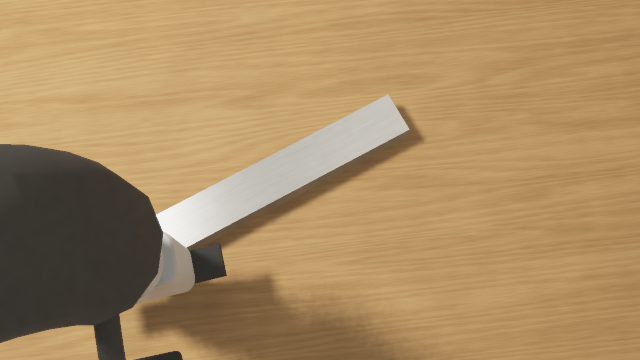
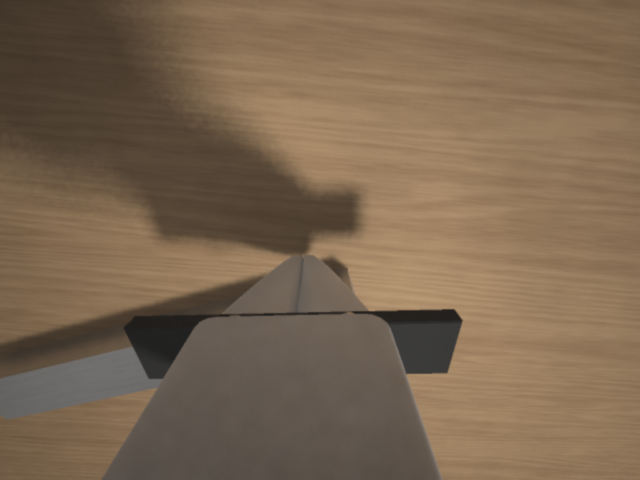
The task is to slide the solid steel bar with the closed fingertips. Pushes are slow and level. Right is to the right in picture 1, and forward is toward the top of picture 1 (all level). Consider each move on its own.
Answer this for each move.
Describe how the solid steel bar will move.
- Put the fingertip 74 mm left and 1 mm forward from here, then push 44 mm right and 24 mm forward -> It slides along with almost no turn.
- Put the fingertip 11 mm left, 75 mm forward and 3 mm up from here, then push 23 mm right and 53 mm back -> It slides, and turns counterclockwise by about 20° (seen from above).
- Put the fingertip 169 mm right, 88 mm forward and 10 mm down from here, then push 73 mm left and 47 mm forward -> It slides, and turns counterclockwise by about 30° (seen from above).
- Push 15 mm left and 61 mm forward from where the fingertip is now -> It slides, and turns clockwise by about 20° (seen from above).
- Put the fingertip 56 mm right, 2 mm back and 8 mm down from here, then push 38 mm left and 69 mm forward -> It slides, and turns clockwise by about 20° (seen from above).
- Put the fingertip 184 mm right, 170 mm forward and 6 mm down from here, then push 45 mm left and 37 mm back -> It slides along with almost no turn.
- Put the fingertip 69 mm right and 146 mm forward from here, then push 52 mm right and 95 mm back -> It slides, and turns clockwise by about 35° (seen from above).
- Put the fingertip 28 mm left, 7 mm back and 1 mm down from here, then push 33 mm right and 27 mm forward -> It slides along with almost no turn.
